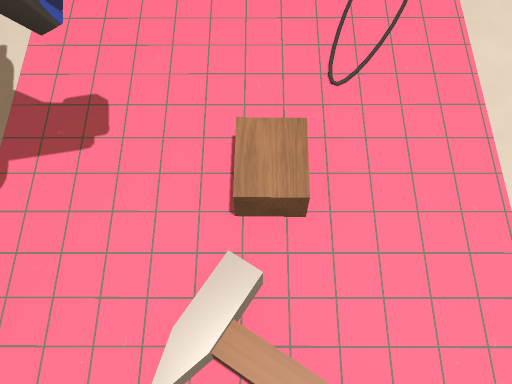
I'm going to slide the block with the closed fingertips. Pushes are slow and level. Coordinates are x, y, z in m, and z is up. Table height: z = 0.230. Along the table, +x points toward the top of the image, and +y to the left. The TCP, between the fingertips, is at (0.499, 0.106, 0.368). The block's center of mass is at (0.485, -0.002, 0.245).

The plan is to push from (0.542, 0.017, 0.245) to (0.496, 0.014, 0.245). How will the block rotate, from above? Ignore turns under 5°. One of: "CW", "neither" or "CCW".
CCW
